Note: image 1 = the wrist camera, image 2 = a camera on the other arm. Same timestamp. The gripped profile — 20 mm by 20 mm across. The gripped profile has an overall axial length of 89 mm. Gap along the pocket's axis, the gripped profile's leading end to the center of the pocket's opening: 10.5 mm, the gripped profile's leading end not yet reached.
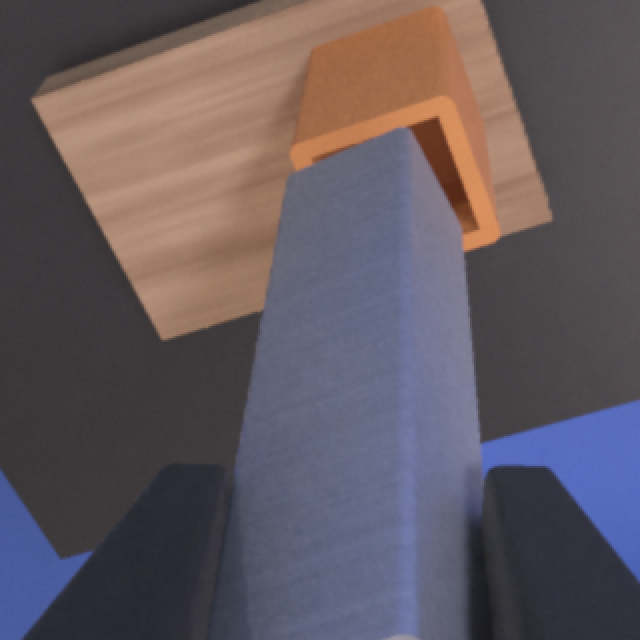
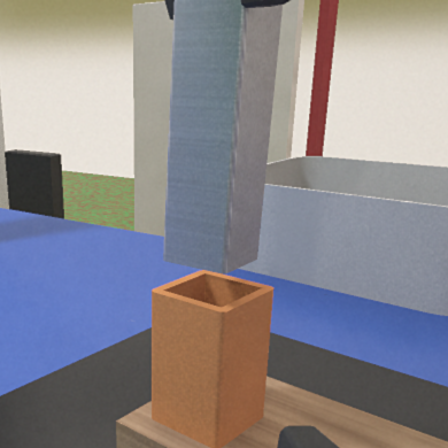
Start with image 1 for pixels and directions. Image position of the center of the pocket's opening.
(396, 194)

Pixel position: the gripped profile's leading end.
(374, 205)

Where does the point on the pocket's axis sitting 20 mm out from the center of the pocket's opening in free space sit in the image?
(396, 258)

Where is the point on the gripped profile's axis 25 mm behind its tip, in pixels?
(371, 301)

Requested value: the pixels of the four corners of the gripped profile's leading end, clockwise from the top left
(282, 177), (407, 123), (464, 233), (344, 281)

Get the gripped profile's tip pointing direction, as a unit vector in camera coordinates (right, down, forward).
[0.01, -0.52, 0.86]

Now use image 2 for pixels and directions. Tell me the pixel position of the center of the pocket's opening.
(212, 289)

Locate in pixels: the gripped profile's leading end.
(210, 259)

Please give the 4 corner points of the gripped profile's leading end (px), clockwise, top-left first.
(160, 260), (198, 246), (259, 258), (224, 274)

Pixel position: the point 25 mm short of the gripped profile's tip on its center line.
(217, 169)

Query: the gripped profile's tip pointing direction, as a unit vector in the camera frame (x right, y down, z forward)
[-0.01, 0.94, 0.35]

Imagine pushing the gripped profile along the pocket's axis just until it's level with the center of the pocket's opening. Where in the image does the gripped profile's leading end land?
(209, 294)

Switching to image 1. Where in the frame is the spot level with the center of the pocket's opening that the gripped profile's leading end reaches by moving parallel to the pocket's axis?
(376, 174)

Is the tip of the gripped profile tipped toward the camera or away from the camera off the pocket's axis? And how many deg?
2 deg toward

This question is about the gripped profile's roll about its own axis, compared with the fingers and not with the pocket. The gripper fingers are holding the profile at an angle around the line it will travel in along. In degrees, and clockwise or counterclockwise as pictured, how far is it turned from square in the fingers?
27 degrees, counterclockwise

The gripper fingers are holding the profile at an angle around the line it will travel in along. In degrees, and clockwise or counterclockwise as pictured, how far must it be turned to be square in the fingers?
27 degrees, clockwise

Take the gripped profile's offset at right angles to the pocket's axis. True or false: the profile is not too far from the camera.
True

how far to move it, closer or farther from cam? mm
farther, 3.3 mm

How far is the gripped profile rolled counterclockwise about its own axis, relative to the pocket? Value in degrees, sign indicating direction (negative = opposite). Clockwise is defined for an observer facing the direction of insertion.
6

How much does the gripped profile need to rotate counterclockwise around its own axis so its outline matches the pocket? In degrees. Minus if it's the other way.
-6

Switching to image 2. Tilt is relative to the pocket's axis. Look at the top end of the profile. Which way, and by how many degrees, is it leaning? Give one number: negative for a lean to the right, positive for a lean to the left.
-2°

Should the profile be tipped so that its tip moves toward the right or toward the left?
Its tip should move toward the right.

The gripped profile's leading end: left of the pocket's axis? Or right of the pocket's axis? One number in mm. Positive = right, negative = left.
-1.0
